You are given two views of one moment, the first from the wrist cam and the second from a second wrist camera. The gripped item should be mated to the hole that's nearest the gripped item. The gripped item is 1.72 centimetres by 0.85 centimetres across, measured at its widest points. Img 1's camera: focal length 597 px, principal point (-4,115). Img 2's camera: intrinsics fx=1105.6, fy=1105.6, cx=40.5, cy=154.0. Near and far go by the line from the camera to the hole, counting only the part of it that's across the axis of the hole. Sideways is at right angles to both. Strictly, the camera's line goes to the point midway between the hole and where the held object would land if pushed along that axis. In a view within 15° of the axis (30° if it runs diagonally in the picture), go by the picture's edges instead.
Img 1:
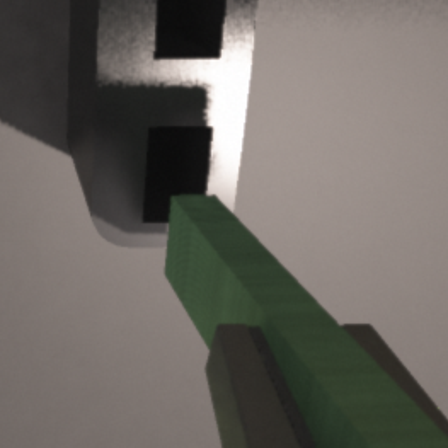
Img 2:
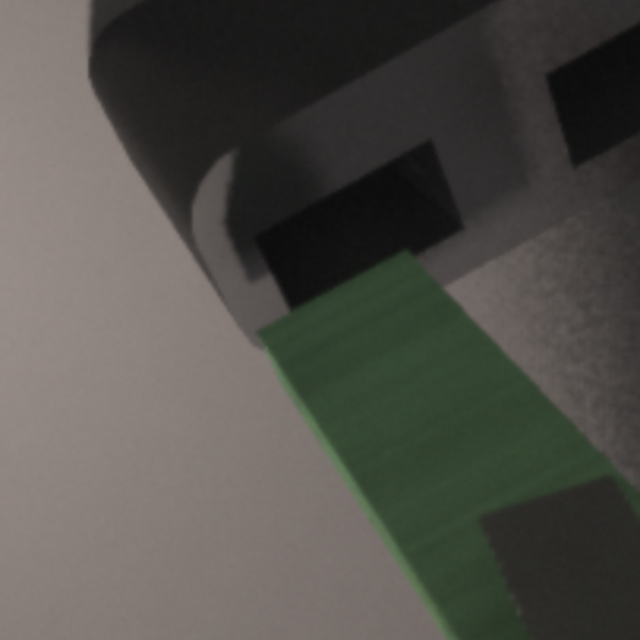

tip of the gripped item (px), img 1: (188,234)
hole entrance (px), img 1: (177,175)
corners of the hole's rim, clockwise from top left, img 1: (148,126), (214,125), (204,222), (142,223)
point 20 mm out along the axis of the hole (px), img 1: (209,220)
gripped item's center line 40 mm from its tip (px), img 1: (299,382)
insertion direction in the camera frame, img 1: [0.00, -0.30, 0.95]
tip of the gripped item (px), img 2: (341,317)
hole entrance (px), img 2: (361,232)
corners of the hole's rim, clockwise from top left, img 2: (252,236), (431,137), (465,229), (295,322)
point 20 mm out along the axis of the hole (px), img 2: (457,331)
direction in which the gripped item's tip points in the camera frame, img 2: [-0.22, -0.45, 0.86]
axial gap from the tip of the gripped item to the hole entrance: 10.8 mm
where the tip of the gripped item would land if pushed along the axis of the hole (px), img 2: (299,265)
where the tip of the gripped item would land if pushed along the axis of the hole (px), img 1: (173,209)
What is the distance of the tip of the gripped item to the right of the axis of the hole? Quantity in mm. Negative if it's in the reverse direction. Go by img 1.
-0.2
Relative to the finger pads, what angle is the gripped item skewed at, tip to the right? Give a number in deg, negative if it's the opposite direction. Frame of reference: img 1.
-3
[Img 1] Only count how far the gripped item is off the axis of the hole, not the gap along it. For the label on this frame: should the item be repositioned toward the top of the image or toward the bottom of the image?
Top
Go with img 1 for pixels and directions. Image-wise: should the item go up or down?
Up
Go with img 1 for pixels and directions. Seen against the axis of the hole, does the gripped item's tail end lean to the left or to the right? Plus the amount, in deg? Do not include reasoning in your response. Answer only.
right, 3°
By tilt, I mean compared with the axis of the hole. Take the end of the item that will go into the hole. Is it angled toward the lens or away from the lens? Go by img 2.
Toward the lens
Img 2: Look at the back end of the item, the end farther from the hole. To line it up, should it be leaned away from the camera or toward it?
Toward it
